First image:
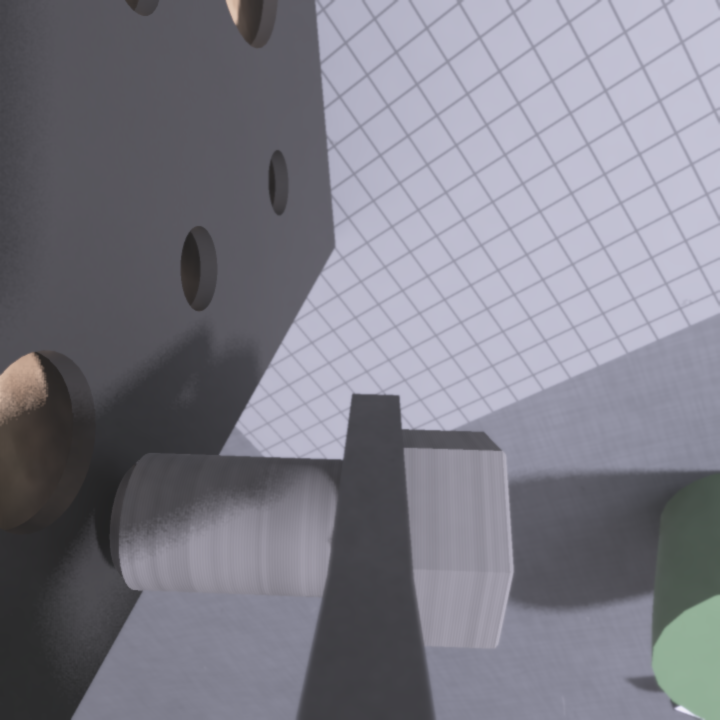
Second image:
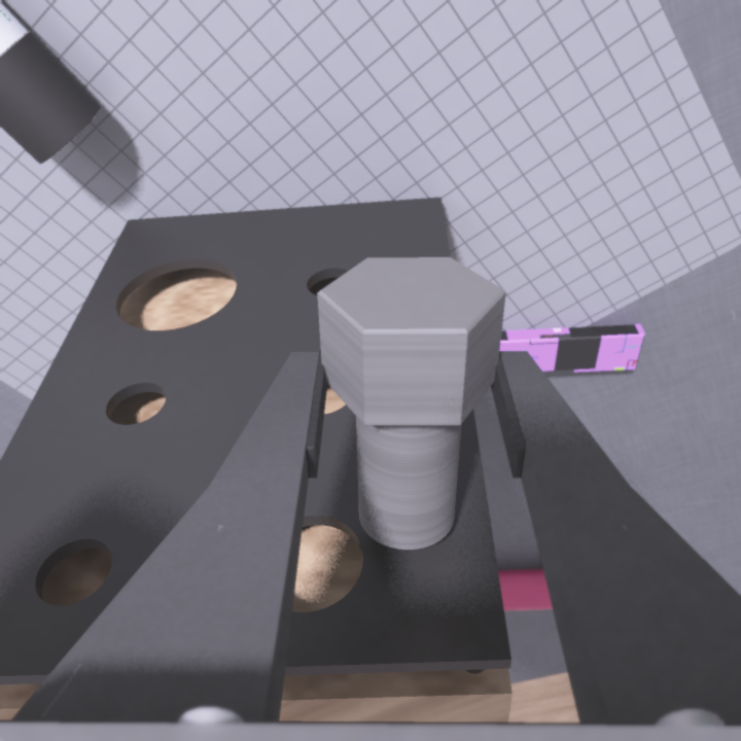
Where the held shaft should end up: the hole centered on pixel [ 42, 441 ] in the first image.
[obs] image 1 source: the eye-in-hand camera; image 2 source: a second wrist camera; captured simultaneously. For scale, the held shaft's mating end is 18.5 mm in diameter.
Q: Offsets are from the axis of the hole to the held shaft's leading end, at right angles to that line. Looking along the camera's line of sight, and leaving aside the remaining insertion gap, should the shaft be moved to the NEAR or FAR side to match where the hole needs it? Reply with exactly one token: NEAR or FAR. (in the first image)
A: NEAR
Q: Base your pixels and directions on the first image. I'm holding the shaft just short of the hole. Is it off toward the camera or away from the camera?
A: It's off away from the camera.
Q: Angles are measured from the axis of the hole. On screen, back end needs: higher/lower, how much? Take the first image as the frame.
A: Lower, 4°
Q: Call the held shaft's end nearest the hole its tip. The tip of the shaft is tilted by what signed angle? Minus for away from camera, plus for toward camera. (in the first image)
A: +9°
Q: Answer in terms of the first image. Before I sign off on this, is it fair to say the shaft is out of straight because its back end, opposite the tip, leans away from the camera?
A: Yes
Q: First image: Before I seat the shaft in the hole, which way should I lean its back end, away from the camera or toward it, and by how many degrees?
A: Toward the camera, by 9 degrees.
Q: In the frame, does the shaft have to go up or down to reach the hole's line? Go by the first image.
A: It has to go up in the frame.
